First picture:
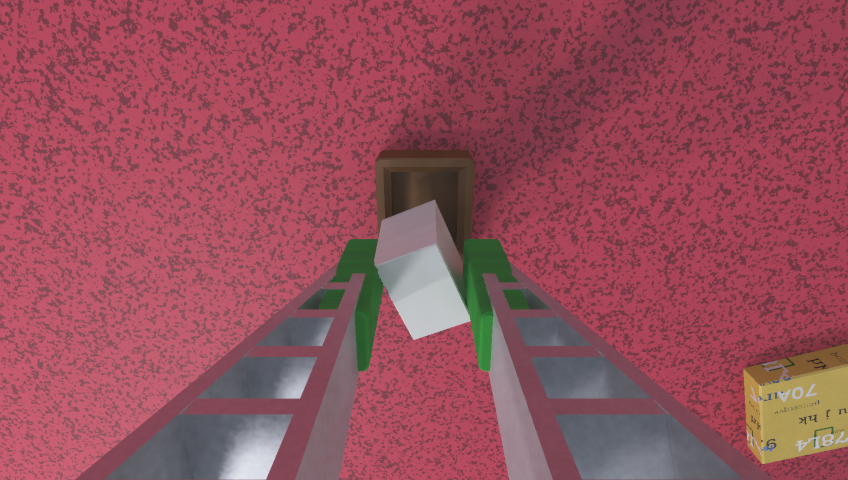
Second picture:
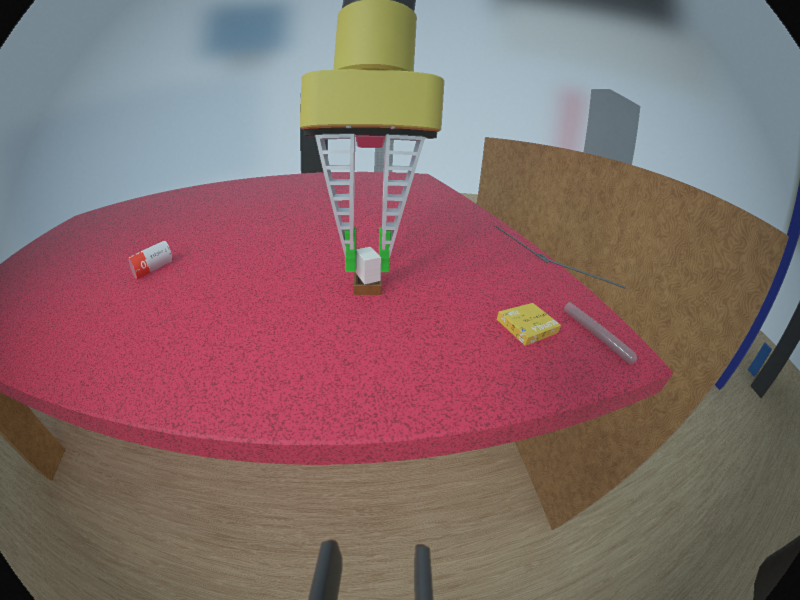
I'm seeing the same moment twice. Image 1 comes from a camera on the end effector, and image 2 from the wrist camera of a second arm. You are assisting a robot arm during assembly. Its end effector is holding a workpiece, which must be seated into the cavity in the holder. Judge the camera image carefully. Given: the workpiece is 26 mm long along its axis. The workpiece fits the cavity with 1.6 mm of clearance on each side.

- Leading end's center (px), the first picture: (424, 244)
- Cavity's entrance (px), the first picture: (424, 218)
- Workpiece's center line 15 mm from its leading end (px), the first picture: (424, 271)
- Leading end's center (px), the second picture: (367, 276)
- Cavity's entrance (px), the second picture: (367, 276)
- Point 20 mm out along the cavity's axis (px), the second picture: (367, 258)
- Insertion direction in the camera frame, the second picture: [-0.05, 0.85, 0.53]
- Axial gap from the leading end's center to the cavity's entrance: 3.5 mm
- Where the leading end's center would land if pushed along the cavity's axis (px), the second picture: (367, 279)
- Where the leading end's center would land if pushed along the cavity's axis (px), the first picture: (424, 239)

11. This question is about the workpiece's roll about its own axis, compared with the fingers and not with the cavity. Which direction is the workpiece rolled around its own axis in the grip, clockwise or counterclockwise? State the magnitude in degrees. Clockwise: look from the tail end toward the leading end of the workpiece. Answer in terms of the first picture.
23° counterclockwise

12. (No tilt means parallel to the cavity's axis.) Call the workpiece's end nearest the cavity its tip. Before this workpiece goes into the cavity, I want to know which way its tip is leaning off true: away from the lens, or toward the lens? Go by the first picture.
Toward the lens

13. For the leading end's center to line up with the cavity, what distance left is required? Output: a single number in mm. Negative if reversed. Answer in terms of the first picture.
0.0

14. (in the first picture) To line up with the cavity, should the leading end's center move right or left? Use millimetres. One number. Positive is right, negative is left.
0.0

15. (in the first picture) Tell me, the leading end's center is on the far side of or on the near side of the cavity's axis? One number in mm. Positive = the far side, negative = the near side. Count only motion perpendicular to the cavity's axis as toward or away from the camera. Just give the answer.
6.6

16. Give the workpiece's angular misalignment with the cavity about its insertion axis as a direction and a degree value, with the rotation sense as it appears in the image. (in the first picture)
anticlockwise 23 deg

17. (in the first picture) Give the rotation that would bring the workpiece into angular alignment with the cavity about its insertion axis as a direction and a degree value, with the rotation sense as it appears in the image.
clockwise 23 deg
